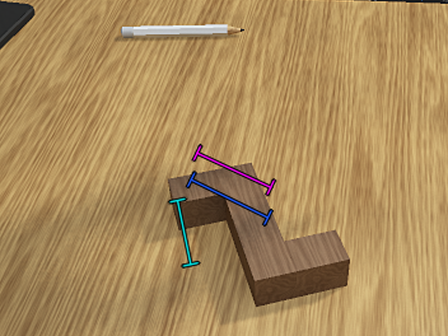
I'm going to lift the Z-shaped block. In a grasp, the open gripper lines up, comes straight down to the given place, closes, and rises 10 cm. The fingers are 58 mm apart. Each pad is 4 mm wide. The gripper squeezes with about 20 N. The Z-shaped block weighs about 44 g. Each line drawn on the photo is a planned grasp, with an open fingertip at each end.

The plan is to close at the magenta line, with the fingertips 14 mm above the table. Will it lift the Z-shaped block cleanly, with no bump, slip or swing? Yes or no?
No
